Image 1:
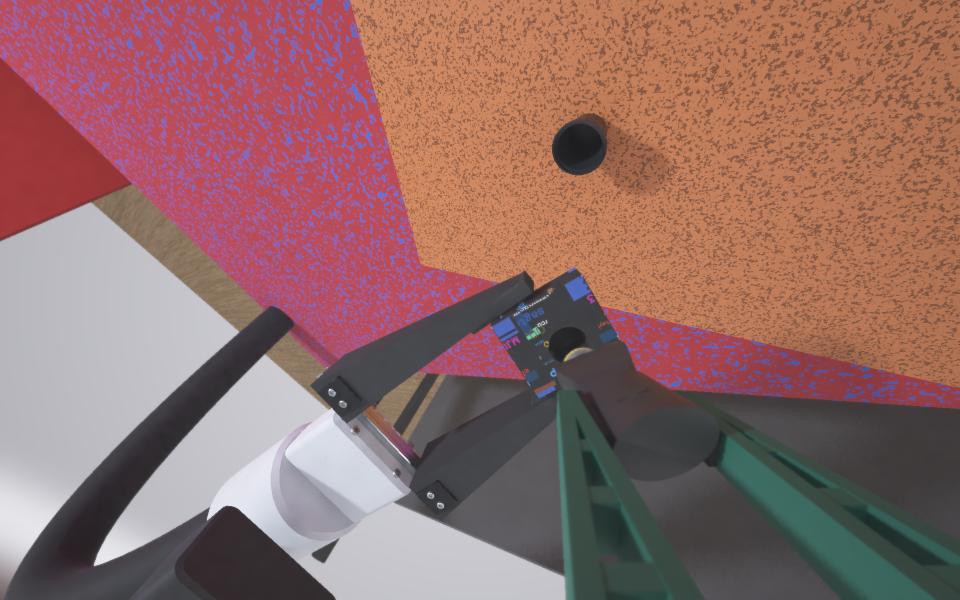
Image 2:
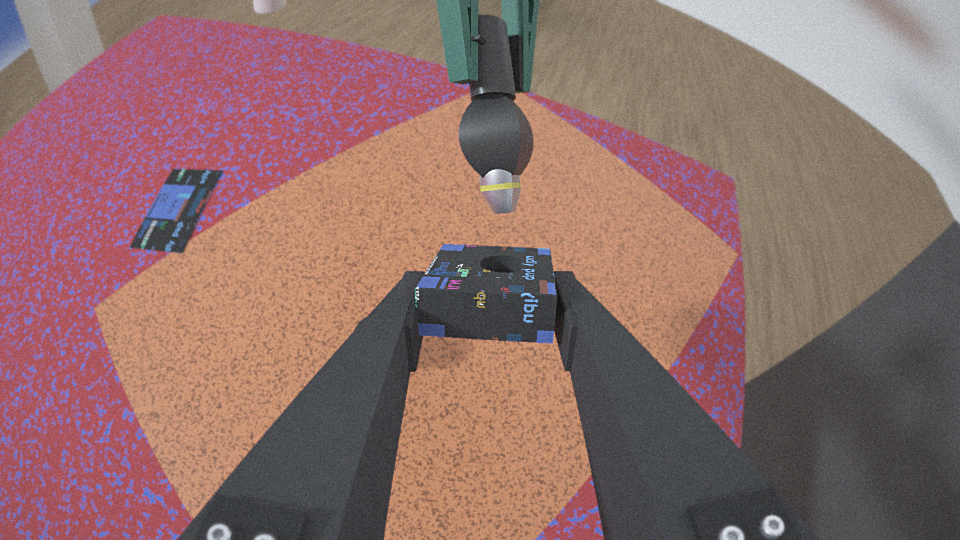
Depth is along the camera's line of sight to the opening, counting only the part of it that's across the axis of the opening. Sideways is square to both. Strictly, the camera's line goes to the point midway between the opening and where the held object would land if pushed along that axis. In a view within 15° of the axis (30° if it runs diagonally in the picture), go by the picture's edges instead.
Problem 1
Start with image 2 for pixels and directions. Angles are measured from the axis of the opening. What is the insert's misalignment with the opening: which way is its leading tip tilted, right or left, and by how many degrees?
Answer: Right, 8 degrees
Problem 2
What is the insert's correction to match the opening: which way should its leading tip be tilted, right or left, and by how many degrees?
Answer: Left, 8 degrees
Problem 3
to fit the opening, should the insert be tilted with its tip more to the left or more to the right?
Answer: left
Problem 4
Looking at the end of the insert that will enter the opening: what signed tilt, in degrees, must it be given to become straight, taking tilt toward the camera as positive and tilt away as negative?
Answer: -10°
